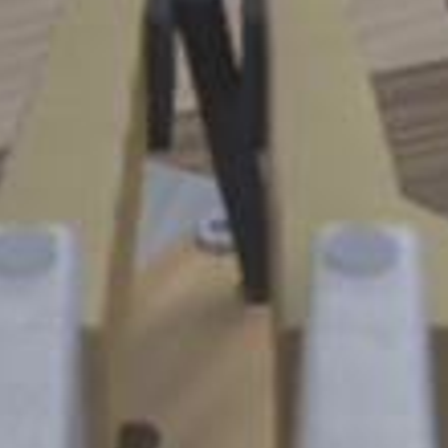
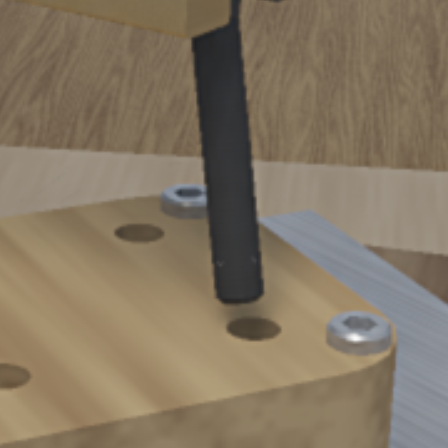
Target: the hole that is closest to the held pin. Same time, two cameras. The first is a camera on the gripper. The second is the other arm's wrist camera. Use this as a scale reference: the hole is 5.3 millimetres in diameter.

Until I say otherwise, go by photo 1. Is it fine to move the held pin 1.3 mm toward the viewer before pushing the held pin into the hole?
No. That move goes the wrong way. Swing the held pin's upper end 9° to the right and 16° away from the viewer, pivoting on its tip. Move the held pin 1.3 mm away from the viewer. Then guide it straight in.
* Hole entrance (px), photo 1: (258, 290)
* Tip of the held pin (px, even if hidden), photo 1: (263, 277)
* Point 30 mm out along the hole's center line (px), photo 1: (260, 44)
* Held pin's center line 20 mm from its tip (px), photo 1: (233, 150)
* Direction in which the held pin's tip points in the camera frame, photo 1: [0.16, 0.76, 0.63]
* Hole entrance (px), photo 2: (253, 328)
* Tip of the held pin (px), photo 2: (240, 301)
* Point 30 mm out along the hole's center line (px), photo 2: (266, 27)
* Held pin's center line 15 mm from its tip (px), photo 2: (226, 145)
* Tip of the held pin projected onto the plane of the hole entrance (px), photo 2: (239, 326)
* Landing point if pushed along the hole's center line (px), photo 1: (263, 298)
